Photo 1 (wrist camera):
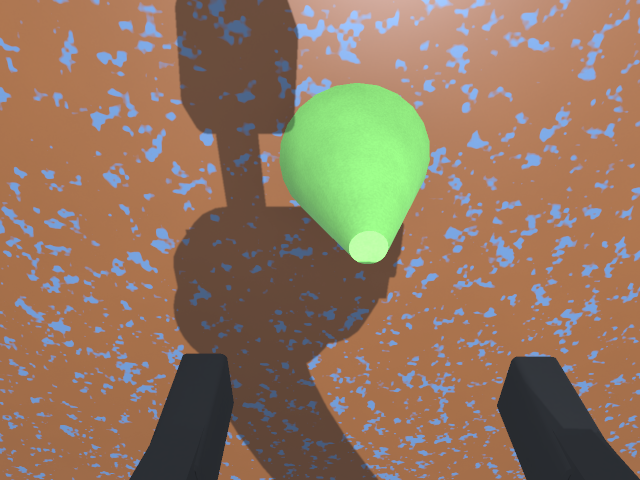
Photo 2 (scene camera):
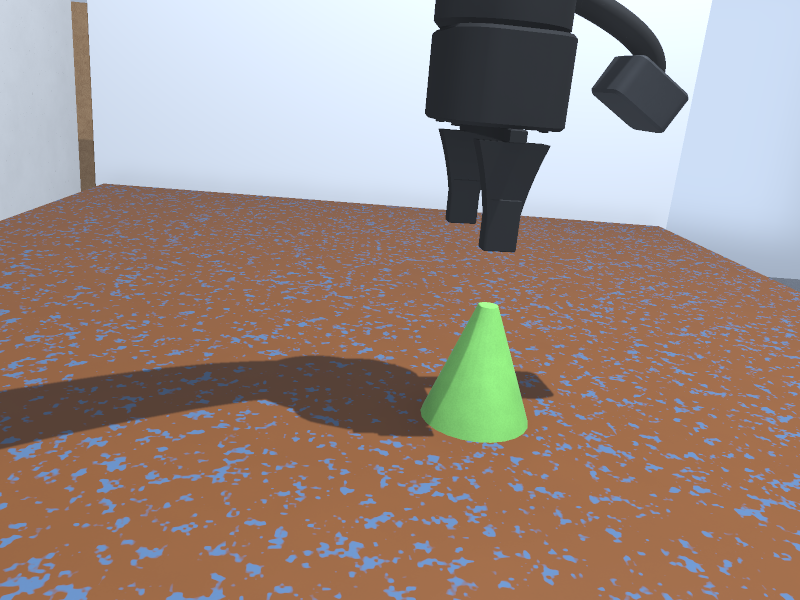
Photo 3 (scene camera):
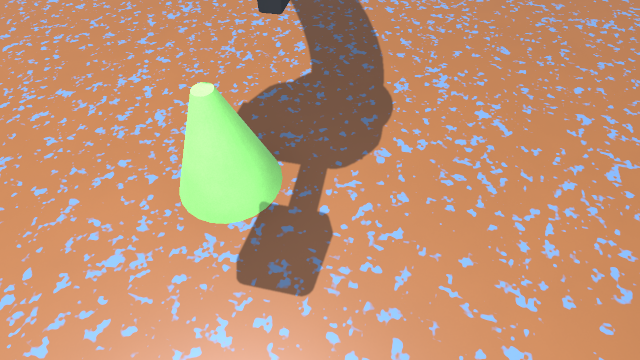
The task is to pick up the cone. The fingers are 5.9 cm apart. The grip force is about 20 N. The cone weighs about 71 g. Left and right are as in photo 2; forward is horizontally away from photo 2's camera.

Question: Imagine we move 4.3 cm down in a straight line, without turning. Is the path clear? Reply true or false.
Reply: true
